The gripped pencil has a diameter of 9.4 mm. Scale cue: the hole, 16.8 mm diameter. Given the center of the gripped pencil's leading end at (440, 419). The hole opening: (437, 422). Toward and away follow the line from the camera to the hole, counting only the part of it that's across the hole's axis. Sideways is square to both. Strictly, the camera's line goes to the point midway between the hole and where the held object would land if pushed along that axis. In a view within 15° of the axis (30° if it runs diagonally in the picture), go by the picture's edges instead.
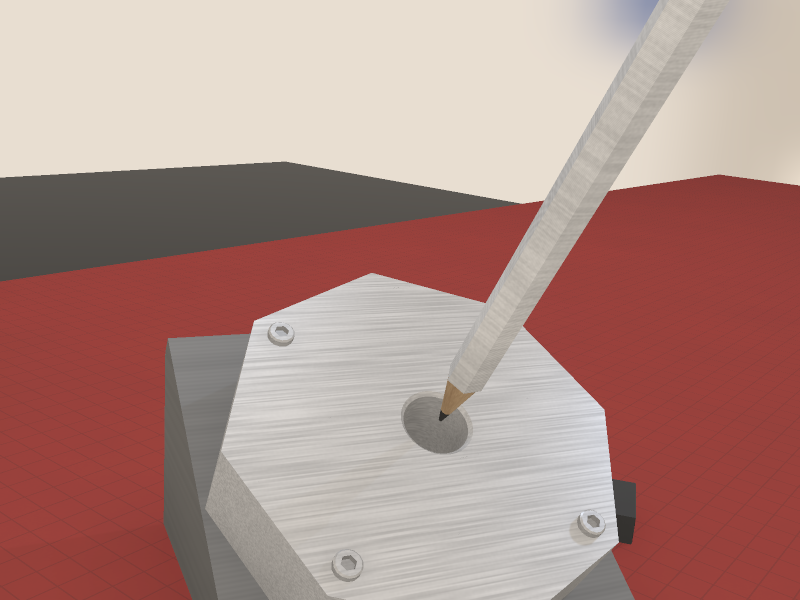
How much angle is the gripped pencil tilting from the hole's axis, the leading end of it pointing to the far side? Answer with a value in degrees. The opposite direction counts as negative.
+1
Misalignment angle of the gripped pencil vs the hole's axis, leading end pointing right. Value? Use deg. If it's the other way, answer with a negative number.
-1
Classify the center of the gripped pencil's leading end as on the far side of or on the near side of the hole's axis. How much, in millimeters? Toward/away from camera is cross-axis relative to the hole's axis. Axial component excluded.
0.9 mm to the near side
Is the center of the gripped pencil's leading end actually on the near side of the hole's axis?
yes
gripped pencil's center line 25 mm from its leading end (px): (477, 358)
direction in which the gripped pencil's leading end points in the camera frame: [-0.30, 0.64, 0.71]
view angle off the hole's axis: 40°
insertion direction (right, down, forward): [-0.29, 0.66, 0.70]
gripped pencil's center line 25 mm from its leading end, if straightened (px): (475, 356)
